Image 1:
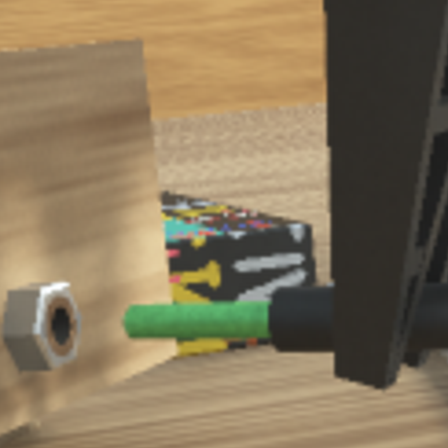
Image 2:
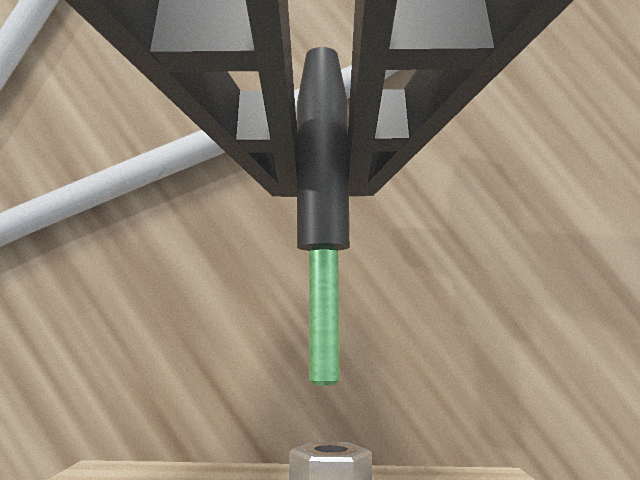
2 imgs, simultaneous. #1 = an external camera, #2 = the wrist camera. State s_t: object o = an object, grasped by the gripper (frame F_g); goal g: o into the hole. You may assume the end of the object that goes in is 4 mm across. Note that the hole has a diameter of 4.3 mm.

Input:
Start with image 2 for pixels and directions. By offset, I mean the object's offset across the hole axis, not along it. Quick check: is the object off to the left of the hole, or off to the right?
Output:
It's off to the left.

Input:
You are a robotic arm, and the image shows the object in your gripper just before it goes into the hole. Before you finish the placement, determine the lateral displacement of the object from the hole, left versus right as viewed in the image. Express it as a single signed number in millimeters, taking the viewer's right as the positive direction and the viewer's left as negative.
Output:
-0.9 mm
